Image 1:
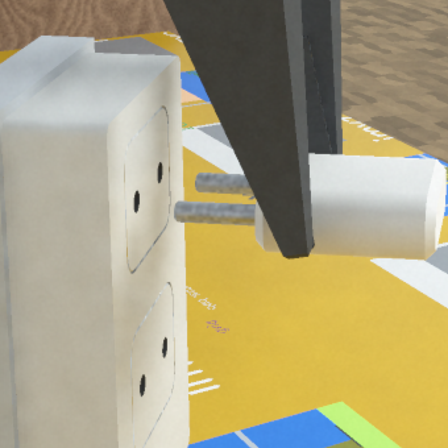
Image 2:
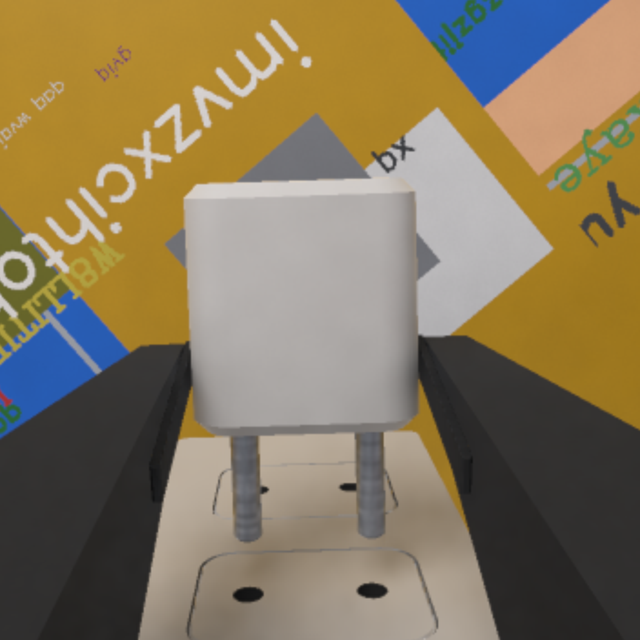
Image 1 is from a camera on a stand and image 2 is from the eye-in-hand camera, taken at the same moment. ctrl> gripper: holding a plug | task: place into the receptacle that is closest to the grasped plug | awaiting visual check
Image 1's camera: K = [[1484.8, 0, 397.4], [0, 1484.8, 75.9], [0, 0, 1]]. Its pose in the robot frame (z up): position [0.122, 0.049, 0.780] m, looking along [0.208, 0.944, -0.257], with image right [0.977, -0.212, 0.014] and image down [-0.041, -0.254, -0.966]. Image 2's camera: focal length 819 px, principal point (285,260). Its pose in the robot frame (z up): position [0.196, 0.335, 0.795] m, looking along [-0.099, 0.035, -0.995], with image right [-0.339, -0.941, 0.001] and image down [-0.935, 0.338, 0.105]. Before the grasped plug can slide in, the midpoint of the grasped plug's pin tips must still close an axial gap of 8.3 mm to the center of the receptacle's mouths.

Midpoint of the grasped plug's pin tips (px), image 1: (186,196)
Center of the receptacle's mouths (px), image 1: (148,186)
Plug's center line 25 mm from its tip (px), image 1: (302,201)
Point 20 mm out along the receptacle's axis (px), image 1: (240,191)
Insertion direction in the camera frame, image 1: [-0.99, -0.04, 0.09]
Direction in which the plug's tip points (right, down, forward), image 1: [-0.99, -0.04, 0.09]
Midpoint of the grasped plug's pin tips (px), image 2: (309,535)
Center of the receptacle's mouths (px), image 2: (310,592)
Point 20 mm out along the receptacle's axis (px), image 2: (306,465)
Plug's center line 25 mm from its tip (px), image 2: (305,376)
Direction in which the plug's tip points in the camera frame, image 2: [0.03, 0.99, 0.10]
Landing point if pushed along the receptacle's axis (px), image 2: (311,587)
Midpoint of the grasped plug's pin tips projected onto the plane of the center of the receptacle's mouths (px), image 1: (148,194)

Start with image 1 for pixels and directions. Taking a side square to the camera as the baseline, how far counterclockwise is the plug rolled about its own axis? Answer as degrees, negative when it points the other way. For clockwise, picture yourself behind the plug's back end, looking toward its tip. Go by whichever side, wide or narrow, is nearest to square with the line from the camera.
20

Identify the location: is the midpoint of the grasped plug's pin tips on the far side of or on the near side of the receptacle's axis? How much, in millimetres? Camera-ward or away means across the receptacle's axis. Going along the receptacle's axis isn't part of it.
Far side, 0.3 mm

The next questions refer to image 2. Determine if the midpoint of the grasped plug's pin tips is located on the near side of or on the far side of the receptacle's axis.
Far side
